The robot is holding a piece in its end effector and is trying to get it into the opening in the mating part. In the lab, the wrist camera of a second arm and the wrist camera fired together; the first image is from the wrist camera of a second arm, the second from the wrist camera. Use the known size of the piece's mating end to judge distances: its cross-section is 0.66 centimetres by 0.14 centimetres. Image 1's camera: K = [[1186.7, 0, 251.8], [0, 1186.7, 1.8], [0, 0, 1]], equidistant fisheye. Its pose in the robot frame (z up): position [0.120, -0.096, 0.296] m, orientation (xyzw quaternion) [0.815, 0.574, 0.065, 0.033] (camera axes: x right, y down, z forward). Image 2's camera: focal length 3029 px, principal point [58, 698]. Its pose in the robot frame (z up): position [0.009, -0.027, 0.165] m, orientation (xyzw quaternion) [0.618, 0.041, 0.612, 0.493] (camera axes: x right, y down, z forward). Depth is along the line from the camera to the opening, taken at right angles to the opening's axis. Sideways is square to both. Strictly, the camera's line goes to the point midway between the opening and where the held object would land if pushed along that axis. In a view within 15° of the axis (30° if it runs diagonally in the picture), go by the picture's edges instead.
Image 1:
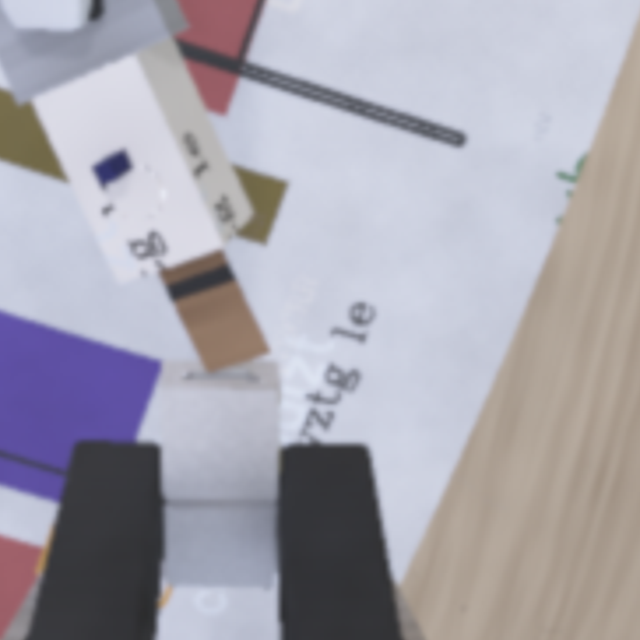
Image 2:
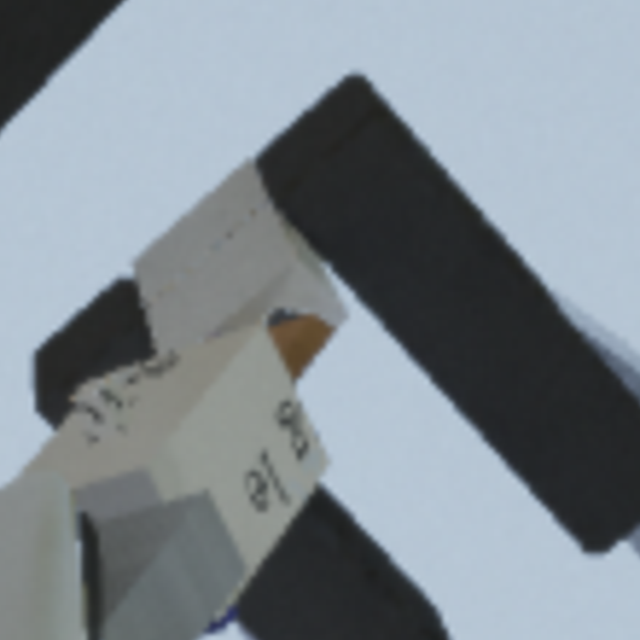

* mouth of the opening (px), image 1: [220, 374]
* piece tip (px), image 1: [241, 360]
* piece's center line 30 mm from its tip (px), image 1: [94, 49]
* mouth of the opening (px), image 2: [256, 346]
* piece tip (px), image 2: [284, 334]
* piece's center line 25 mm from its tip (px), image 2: [124, 536]
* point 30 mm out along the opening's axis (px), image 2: [330, 536]
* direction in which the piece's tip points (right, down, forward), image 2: [0.39, -0.51, 0.77]
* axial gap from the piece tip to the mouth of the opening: 2 mm
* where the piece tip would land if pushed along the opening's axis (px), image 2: [281, 326]
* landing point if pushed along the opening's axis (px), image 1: [241, 375]

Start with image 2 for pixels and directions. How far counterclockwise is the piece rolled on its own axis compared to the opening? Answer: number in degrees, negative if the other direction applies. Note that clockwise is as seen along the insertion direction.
-14.9

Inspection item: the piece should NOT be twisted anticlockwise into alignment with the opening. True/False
False

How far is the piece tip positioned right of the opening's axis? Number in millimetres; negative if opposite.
2

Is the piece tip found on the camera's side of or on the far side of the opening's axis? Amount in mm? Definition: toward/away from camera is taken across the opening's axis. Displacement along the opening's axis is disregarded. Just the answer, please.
camera's side, 1 mm

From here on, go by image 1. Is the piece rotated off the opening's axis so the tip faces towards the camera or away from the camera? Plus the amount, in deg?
towards, 12.6°

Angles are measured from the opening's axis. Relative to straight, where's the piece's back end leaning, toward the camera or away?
It's leaning away from the camera.
